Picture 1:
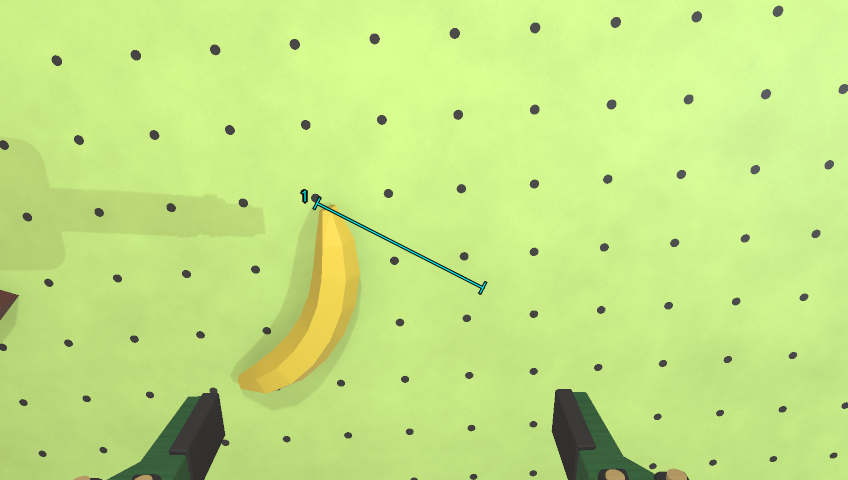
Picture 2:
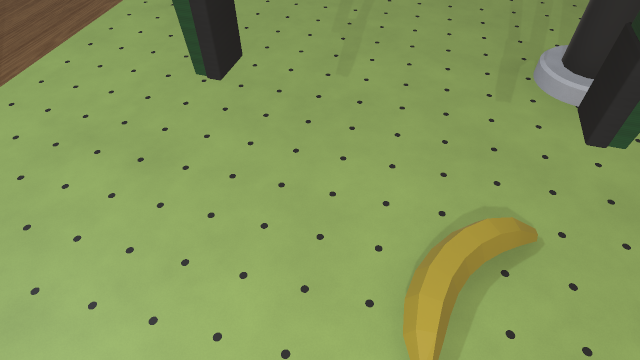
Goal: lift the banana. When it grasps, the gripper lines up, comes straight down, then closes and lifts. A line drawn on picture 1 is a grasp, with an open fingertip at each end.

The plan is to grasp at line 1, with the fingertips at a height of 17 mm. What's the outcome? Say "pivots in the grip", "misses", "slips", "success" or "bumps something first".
misses
